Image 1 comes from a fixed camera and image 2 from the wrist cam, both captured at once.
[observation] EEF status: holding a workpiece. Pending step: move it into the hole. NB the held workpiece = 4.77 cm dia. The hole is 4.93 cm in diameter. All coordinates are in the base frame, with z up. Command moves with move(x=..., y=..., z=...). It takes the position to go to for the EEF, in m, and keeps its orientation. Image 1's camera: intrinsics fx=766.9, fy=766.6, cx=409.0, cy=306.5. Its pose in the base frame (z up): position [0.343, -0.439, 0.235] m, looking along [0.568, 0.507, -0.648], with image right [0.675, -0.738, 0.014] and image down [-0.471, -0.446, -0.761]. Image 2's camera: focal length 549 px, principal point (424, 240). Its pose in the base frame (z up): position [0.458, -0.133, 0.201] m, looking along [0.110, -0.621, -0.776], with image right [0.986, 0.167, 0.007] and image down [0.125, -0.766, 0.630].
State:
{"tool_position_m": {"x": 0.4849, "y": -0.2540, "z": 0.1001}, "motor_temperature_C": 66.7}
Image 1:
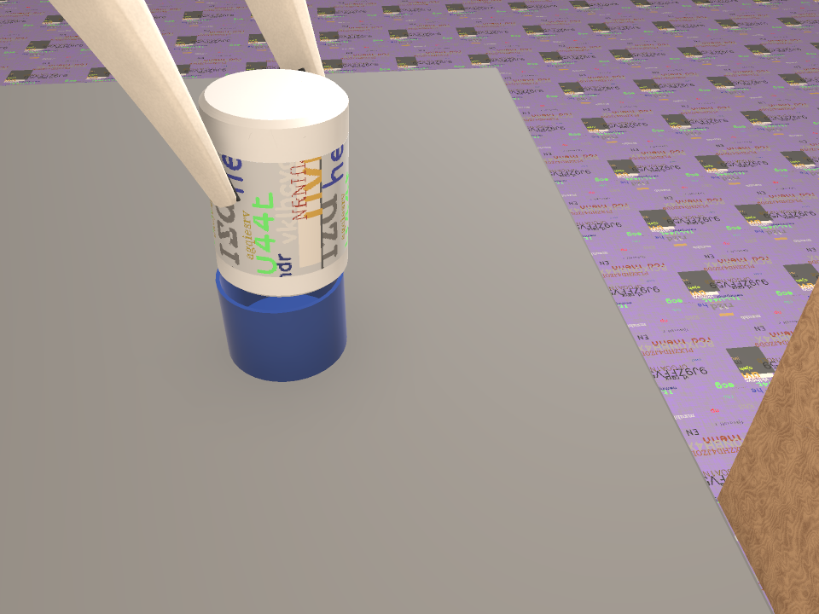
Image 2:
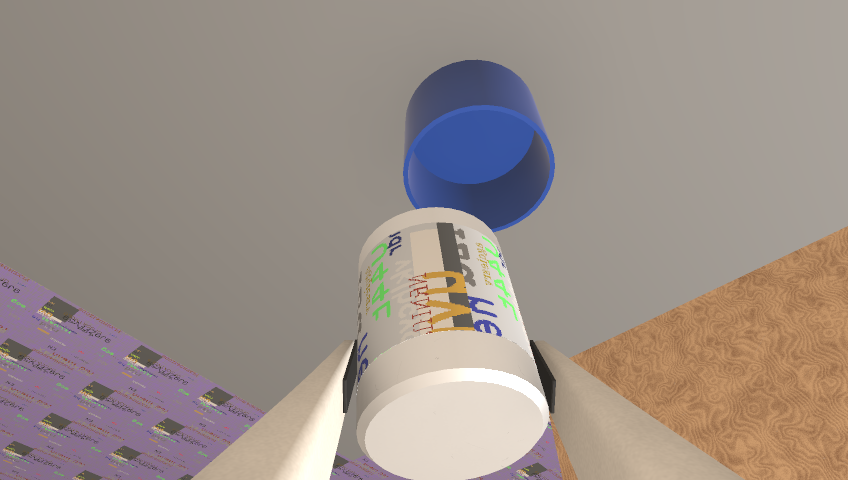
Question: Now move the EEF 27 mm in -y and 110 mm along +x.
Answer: move(x=0.5949, y=-0.2810, z=0.1001)
